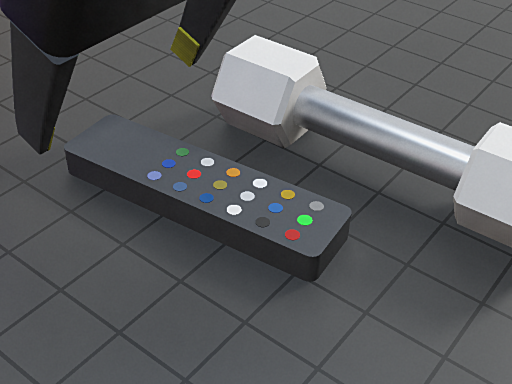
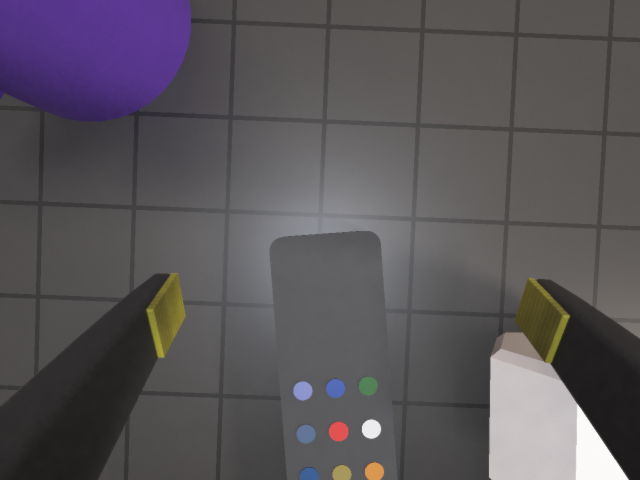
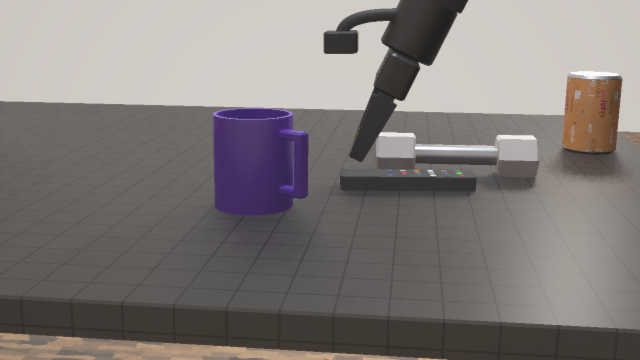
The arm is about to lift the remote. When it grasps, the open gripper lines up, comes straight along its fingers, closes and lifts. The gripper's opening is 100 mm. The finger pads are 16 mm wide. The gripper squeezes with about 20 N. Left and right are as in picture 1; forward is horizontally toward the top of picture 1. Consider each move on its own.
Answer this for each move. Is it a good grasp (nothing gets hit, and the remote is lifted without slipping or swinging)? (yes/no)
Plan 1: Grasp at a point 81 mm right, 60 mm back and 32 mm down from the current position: yes
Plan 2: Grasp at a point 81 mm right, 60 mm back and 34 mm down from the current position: yes
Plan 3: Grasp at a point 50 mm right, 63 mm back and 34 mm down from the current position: yes
